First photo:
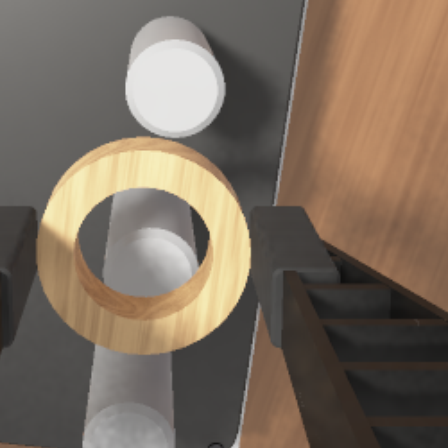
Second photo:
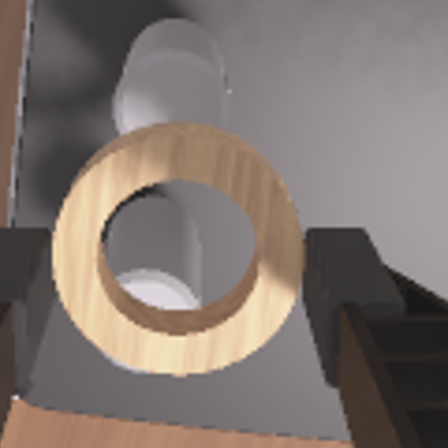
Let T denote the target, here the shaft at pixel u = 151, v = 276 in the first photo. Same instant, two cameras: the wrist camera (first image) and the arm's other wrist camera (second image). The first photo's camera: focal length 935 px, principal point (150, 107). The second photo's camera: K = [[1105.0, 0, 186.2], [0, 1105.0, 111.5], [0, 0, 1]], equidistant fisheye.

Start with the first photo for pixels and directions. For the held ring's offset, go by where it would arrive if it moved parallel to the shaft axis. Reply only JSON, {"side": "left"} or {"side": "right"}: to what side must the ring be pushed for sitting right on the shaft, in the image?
{"side": "right"}
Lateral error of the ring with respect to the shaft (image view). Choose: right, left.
Left
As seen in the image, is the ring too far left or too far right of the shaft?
Too far left
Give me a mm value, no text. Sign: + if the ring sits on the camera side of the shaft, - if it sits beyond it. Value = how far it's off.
16
